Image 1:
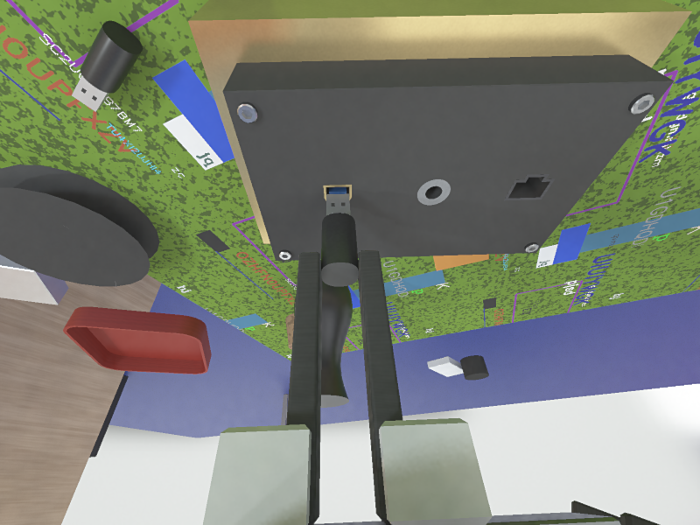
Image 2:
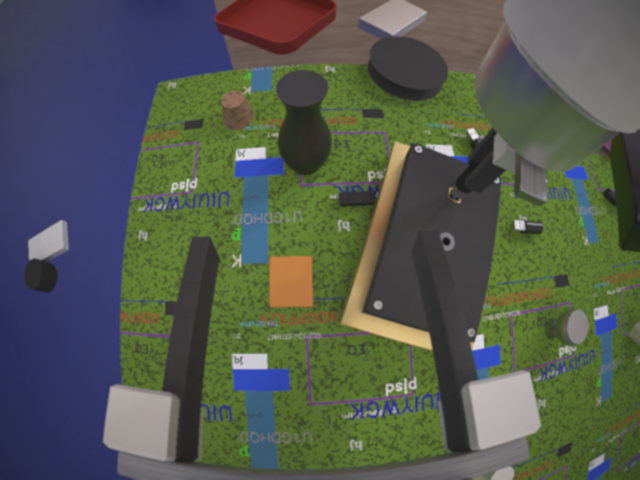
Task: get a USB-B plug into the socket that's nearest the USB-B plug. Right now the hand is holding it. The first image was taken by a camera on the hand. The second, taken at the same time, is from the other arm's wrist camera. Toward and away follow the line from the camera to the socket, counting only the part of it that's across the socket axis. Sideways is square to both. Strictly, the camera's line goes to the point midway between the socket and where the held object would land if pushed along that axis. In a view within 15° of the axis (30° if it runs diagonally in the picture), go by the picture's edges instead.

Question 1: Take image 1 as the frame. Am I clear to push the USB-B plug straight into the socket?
Yes. It's lined up and straight, so push it straight in.
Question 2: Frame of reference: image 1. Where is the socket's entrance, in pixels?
[337, 195]
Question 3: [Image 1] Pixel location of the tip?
[338, 201]
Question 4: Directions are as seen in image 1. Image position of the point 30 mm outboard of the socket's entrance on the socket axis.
[339, 259]
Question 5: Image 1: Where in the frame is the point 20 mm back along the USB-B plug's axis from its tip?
[339, 243]
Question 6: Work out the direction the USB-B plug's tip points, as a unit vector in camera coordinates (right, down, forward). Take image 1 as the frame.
[-0.03, -0.79, 0.62]
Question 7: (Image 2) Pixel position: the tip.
[456, 192]
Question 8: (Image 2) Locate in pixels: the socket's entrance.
[455, 194]
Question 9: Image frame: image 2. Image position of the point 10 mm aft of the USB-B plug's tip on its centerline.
[462, 186]
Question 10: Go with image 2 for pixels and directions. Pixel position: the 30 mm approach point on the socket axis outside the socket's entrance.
[473, 175]
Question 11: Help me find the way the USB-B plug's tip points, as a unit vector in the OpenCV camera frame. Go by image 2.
[-0.02, 0.27, 0.96]
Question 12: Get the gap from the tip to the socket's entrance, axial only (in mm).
3.3 mm
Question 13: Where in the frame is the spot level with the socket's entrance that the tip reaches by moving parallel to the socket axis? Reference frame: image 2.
[454, 194]
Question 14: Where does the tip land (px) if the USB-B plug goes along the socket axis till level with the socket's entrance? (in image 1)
[337, 195]
